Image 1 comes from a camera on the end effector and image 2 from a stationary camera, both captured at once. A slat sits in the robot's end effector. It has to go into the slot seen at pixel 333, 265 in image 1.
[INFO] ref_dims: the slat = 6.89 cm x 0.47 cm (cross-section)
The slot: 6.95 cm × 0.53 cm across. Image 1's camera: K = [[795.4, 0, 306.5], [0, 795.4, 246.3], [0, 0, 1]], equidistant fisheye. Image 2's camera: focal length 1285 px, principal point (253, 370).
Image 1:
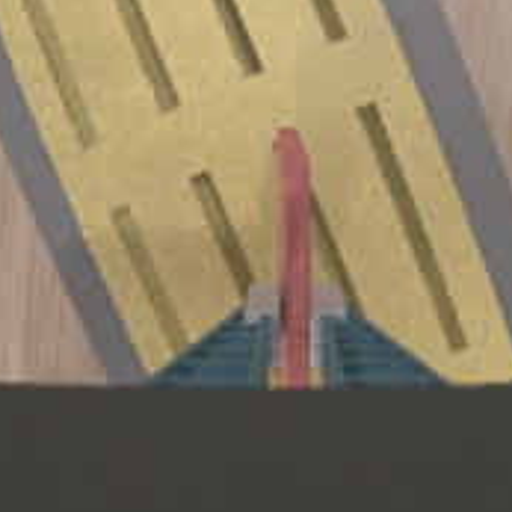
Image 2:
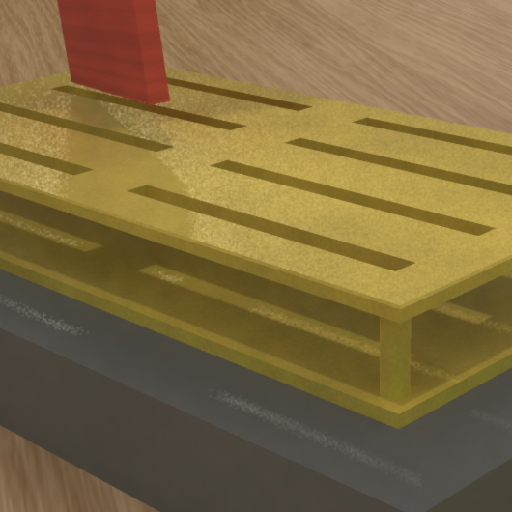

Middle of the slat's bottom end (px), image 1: (287, 265)
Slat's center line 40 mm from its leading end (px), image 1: (296, 329)
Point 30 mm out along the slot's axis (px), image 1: (340, 292)
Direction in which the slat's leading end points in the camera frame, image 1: [-0.07, -0.29, 0.95]
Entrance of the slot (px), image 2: (69, 124)
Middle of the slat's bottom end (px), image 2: (115, 91)
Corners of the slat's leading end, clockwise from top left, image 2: (71, 82), (88, 79), (170, 101), (149, 105)
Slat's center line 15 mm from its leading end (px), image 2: (105, 26)
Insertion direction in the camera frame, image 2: [0.04, 0.90, 0.43]
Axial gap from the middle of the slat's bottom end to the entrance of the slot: 6.9 mm
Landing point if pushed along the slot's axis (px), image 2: (118, 119)
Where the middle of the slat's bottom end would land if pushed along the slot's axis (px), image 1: (287, 260)
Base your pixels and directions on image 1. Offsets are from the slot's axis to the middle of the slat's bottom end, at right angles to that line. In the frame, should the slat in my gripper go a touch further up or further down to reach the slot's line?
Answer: down
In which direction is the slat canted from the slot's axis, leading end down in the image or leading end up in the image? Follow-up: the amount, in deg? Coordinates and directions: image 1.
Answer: Up, 7 degrees
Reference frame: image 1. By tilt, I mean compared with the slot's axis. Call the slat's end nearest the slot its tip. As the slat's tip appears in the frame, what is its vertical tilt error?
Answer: Tip tilted up
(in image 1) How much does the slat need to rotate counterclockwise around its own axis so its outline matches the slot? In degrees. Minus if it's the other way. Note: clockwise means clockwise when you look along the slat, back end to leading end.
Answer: 22
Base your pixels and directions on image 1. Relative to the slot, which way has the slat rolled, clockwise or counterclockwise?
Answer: Clockwise
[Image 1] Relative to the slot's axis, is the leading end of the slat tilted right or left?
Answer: Left
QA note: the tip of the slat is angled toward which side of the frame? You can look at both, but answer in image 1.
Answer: Left
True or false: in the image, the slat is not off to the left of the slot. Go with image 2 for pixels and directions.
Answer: True
